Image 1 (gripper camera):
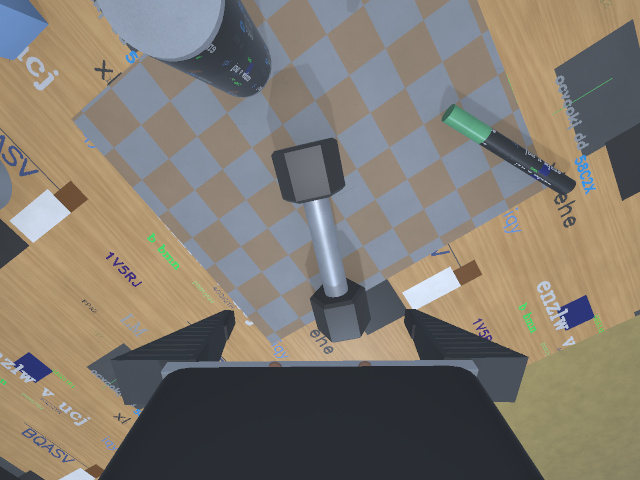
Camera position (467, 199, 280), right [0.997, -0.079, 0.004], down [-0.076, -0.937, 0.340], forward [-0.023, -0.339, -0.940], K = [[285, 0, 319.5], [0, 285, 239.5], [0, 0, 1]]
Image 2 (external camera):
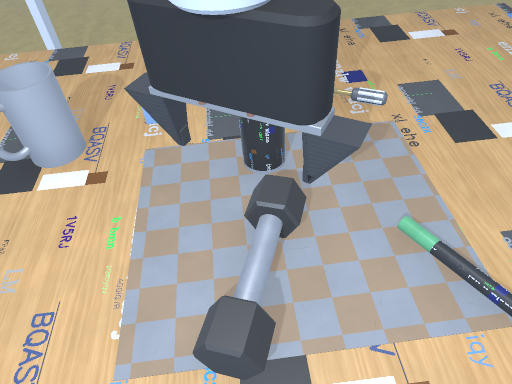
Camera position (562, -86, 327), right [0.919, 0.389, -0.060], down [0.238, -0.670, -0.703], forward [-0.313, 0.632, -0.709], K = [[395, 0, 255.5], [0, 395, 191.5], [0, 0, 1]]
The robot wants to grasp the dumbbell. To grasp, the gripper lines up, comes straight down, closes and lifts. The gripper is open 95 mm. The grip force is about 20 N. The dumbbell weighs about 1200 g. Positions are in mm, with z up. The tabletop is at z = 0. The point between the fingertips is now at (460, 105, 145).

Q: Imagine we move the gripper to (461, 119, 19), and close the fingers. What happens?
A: It swings in the fingers, since they grip too far from its center of mass.
